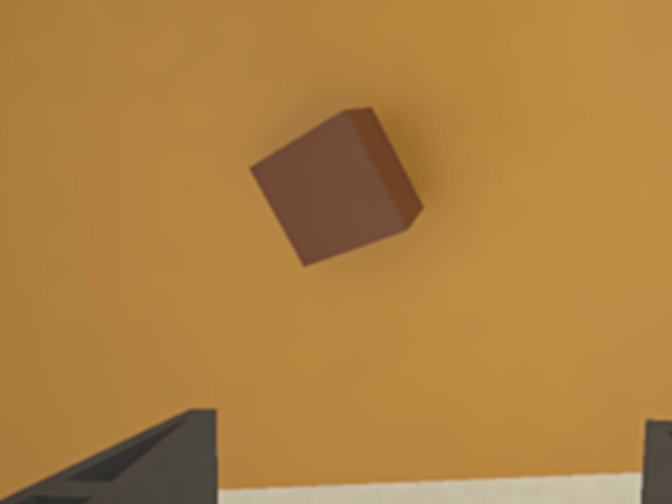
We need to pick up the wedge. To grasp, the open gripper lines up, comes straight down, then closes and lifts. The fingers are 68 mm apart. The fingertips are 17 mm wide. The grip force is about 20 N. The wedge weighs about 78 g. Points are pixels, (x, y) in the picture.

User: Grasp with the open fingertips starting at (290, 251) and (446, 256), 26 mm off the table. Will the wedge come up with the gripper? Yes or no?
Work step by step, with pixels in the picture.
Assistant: Way in: clear.
The fingers overlap it by 9 mm from their tips.
They meet a corner or a slope.
That's too steep for friction to hold.
Answer: No
